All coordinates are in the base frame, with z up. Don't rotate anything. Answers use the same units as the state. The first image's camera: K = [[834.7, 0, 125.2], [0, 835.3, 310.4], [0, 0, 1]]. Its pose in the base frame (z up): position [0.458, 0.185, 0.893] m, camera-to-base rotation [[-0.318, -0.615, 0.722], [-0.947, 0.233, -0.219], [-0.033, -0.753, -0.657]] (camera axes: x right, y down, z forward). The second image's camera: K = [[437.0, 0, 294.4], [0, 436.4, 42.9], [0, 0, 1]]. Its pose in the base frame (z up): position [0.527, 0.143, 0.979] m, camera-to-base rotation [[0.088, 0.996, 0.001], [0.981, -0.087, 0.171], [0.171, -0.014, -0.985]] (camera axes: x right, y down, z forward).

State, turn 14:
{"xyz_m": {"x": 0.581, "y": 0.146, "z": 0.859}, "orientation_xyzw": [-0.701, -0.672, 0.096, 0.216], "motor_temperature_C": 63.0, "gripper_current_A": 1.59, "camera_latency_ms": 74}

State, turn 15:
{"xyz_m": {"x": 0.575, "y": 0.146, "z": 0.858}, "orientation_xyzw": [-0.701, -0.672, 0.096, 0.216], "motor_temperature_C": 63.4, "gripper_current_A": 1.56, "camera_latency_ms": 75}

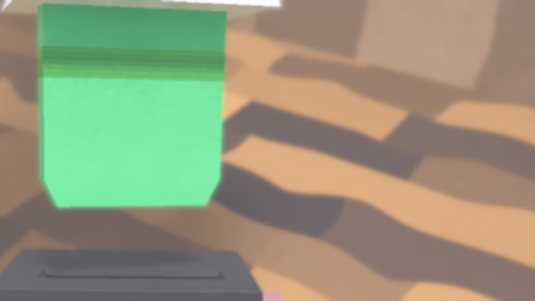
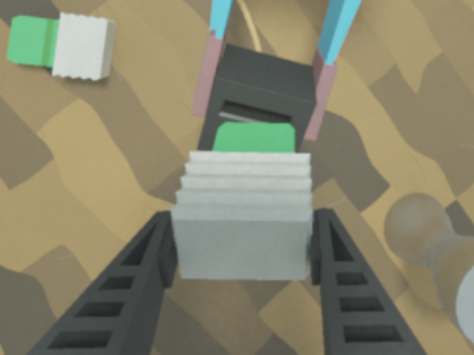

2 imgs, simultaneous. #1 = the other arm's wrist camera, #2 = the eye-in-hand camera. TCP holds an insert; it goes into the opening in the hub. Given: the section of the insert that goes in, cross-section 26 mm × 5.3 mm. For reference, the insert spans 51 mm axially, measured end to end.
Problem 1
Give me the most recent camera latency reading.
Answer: 75 ms
